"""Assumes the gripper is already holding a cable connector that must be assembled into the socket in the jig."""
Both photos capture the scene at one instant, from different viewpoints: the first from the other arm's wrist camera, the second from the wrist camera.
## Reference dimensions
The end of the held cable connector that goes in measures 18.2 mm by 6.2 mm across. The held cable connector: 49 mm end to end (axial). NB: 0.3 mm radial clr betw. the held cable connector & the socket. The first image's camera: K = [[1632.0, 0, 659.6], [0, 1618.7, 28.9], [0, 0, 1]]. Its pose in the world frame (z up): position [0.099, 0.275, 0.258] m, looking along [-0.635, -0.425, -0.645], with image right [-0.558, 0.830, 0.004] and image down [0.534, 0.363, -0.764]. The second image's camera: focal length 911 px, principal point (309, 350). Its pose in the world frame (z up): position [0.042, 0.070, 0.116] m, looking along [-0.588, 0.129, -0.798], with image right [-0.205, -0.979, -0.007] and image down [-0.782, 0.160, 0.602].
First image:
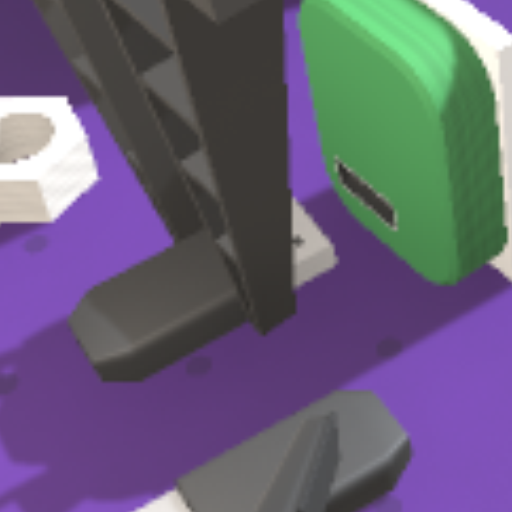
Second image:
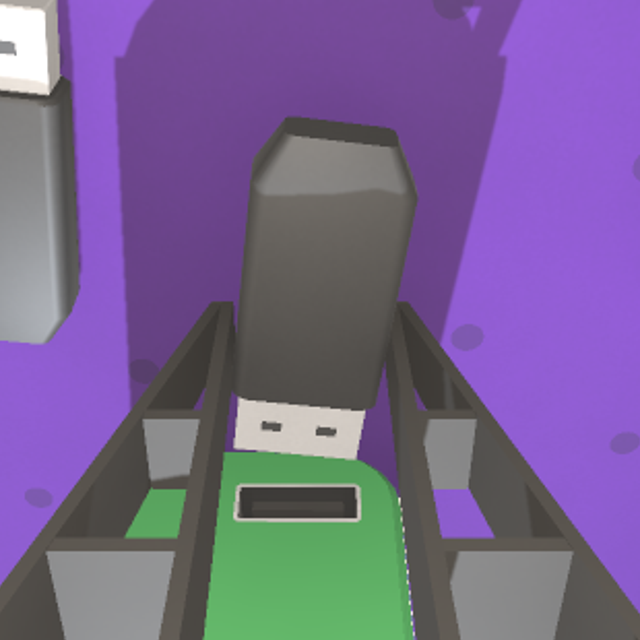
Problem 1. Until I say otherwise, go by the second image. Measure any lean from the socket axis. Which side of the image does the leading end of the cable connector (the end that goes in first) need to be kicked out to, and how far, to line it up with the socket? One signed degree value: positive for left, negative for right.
-7.4°
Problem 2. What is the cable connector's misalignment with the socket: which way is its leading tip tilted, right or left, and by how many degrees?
Left, 7.4 degrees
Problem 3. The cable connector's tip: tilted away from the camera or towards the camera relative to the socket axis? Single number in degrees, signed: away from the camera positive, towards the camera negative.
-3.2
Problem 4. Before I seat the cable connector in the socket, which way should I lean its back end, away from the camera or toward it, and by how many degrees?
Toward the camera, by 3.2 degrees.
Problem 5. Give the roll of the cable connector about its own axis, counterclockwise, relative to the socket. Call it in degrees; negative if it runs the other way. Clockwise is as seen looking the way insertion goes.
0.4
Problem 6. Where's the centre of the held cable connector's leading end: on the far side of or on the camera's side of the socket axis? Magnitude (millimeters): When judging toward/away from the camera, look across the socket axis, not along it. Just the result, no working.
Camera's side, 0.1 mm
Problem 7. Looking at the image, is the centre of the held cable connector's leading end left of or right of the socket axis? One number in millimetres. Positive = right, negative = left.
-0.3
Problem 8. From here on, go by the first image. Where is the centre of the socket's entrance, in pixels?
(365, 194)
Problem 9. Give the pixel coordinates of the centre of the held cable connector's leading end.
(313, 227)
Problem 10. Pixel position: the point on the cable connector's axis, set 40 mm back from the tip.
(128, 327)
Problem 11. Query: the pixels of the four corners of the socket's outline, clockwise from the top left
(336, 159), (392, 206), (395, 229), (340, 182)
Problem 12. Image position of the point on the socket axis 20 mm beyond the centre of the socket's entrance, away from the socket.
(284, 244)
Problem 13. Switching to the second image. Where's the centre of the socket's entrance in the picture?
(297, 502)
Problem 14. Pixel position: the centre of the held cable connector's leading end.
(295, 441)
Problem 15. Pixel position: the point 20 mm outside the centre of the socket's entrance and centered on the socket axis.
(296, 407)
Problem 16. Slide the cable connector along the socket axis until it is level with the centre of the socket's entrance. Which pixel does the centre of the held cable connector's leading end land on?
(296, 503)
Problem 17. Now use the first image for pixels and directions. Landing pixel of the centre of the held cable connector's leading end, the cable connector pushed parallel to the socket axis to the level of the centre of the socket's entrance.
(366, 194)
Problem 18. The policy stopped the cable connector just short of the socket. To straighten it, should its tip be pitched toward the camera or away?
Its tip should be pitched away from the camera.
